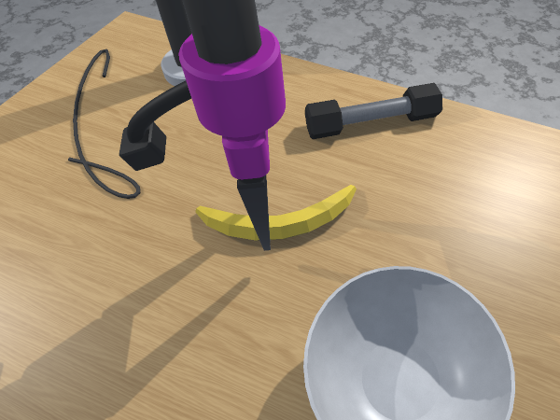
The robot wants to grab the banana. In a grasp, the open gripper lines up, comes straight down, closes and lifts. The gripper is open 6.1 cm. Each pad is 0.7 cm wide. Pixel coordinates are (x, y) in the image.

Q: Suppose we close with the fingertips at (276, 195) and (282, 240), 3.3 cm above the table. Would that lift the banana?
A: No.
